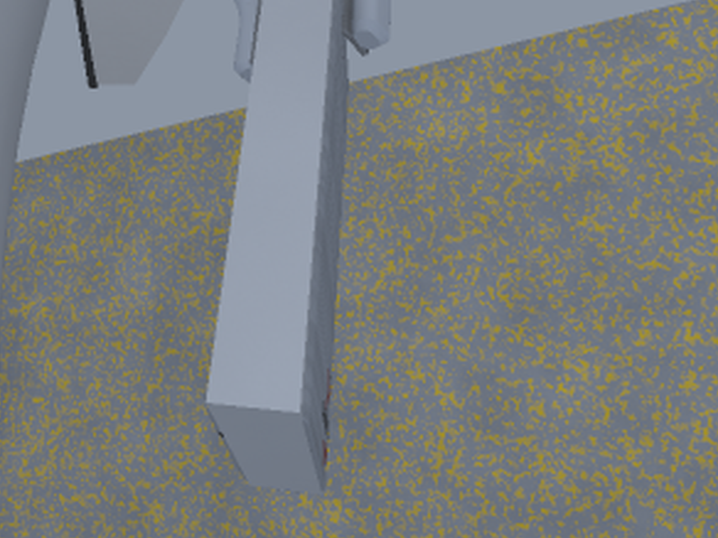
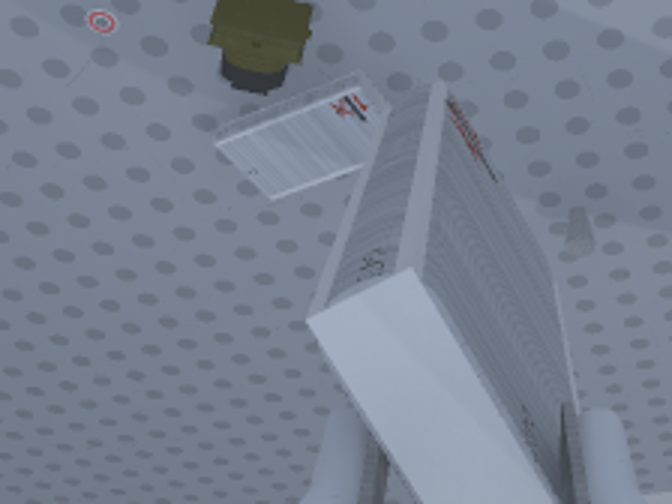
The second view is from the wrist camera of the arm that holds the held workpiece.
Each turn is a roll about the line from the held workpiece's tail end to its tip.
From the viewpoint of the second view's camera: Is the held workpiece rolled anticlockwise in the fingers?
yes

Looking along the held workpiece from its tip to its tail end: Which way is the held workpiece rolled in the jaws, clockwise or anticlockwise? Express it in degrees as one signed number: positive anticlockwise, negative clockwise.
-29
